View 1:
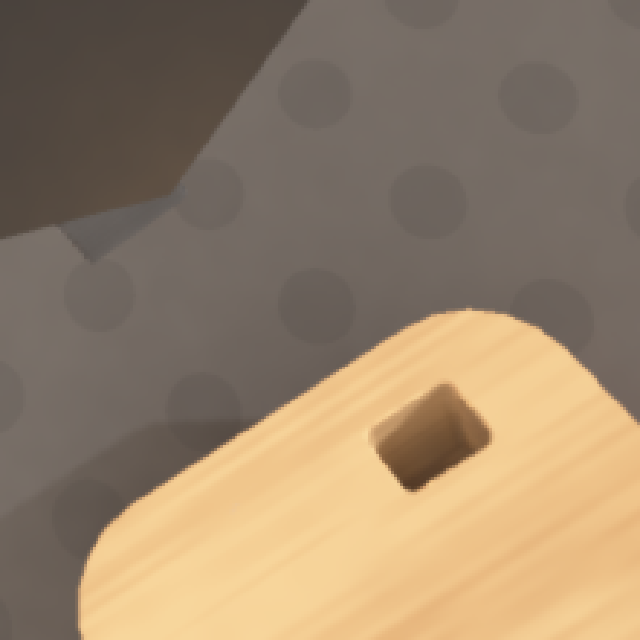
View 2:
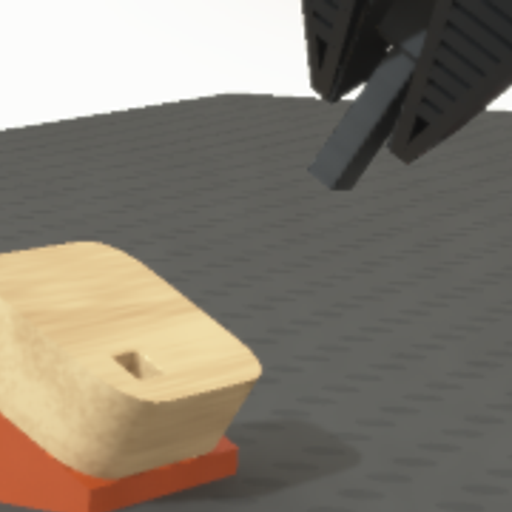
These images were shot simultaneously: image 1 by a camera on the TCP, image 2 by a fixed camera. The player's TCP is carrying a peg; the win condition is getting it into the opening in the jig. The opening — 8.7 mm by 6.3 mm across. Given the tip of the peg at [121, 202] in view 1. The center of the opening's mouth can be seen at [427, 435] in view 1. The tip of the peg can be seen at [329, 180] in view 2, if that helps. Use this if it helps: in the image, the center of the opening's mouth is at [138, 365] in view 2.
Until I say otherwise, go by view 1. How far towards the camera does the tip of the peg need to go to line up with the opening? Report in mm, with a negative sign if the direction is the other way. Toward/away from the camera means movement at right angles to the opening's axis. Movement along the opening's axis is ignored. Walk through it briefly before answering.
View 1: tip at [121, 202], opening at [427, 435]
View 2: tip at [329, 180], opening at [138, 365]
Let g be the gap along the axis, d the offset away from view 1's camera, and s the offset to the right in view 1
s ≈ -12.2 mm
In view 1 it looks 18.4 mm out along the axis: 0.39 g + 0.91 d + 0.14 s = 18.4
In view 2 it looks 39.4 mm out along the axis: 0.93 g - 0.19 d - 0.32 s = 39.4
Solving: g = 39.2 mm, d = 5.3 mm
Final answer: 5.3
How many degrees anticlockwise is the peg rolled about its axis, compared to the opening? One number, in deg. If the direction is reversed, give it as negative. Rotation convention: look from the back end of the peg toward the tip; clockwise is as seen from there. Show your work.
Across its tip, its midline runs from [72, 237] to [170, 167]
Matched to the opening, that would run from [72, 237] to [170, 167]
So it's rolled about 0°
Final answer: 0
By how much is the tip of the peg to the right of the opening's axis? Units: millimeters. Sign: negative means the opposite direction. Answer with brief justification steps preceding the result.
Tip at [121, 202], opening at [427, 435]
Gap along the axis ≈ 39.4 mm
Pushed straight in, it lands at [271, 439]
Its miss has a component of 141.4 px to the left
Scale that way ≈ 11.6 px/mm
Offset = 141.4 / 11.6 = 12.2 mm
Final answer: -12.2
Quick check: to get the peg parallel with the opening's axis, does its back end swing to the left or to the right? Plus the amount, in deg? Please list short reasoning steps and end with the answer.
Tip at [121, 202]
10 mm back along its center line: [53, 115]
If it were straight, that would be at [64, 111]
The difference has a component of 11.6 px to the left
At about 16.76 px/mm, that's 11.6 / 16.76 = 0.7 mm
Its back end leans asin(0.7 / 10) = 4° that way, so its tip points to the right
Final answer: right, 4°
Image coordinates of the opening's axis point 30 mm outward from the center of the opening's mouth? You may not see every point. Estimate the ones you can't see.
[358, 255]
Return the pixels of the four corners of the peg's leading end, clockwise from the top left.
[56, 210], [151, 142], [190, 194], [89, 266]
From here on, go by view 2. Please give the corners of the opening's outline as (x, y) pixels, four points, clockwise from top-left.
[110, 356], [137, 350], [166, 373], [139, 379]
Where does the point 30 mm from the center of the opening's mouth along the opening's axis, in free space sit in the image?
[231, 209]
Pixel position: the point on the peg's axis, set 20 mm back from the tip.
[403, 72]
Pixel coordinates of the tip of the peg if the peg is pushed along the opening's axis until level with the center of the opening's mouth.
[204, 382]
